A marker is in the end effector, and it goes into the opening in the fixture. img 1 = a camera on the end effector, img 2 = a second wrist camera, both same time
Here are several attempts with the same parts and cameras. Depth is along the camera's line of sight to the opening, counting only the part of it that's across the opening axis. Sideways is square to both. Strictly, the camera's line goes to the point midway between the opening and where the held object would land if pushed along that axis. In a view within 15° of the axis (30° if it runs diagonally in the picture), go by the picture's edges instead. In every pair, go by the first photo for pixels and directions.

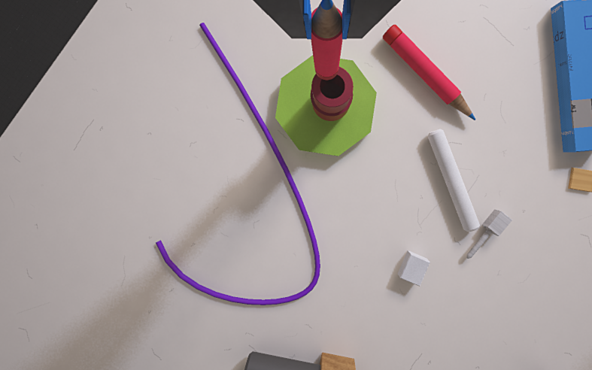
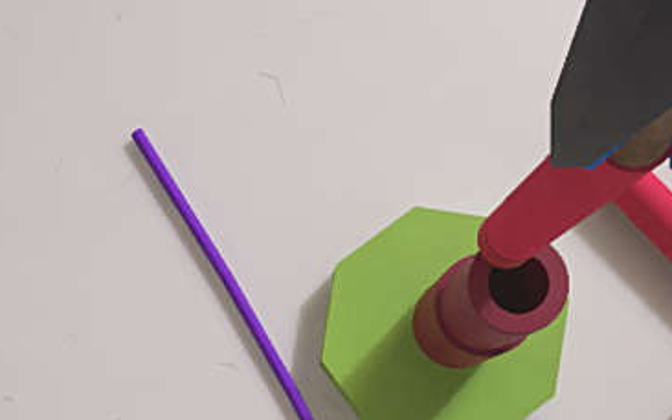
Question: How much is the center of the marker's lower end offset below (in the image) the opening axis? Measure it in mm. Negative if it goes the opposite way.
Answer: -11
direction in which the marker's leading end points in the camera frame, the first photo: [0.00, 0.00, 1.00]

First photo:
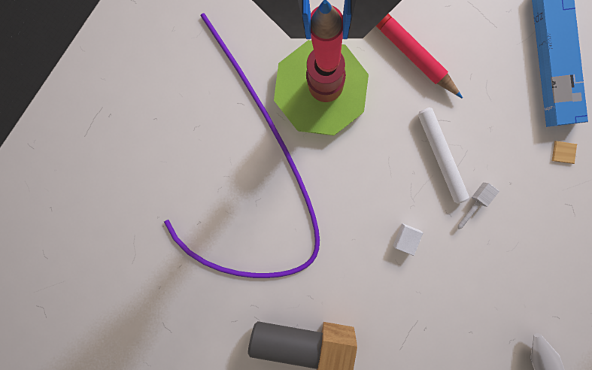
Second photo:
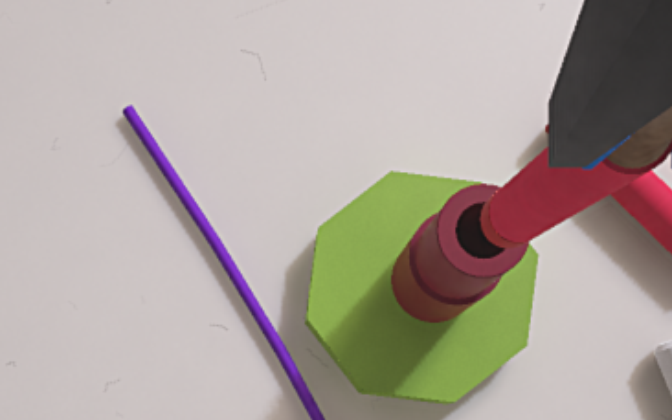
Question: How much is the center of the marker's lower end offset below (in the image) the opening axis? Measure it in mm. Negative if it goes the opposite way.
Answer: 2
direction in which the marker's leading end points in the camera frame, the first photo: [0.01, -0.07, 1.00]

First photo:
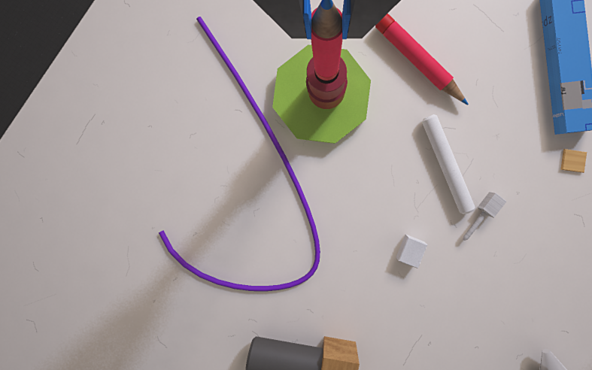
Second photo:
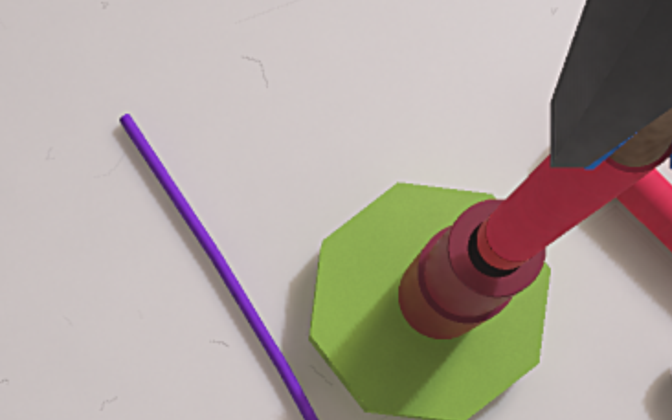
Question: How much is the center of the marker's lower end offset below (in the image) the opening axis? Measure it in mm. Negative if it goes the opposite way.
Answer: 0
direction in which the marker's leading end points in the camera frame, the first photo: [0.00, 0.00, 1.00]

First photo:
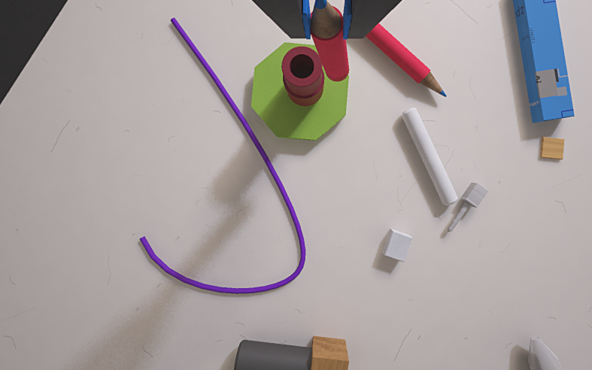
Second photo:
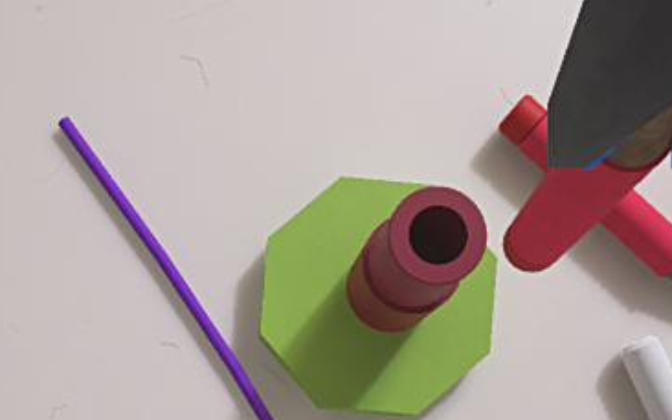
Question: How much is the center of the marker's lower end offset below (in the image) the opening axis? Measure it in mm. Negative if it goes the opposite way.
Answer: 4
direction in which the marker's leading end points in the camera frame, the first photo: [0.09, 0.01, 1.00]

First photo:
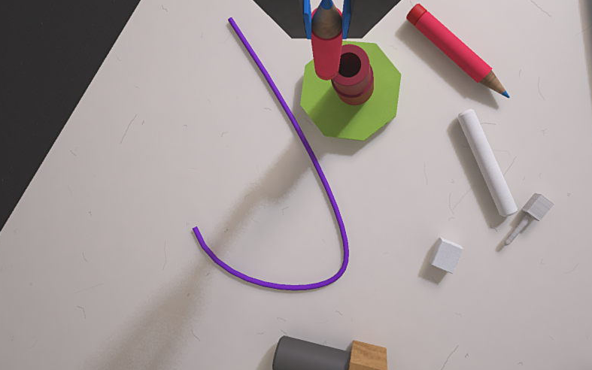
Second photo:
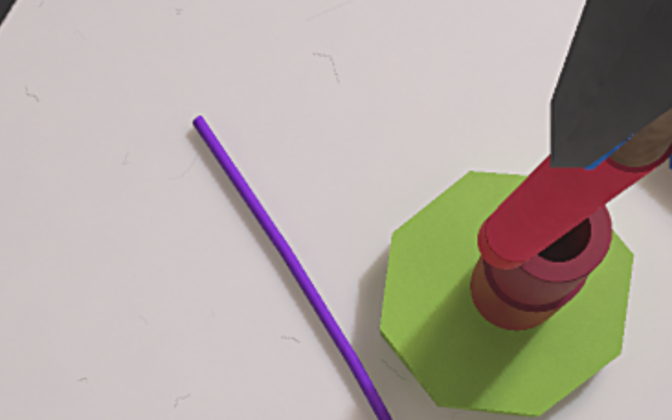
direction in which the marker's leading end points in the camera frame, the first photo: [0.00, 0.00, 1.00]
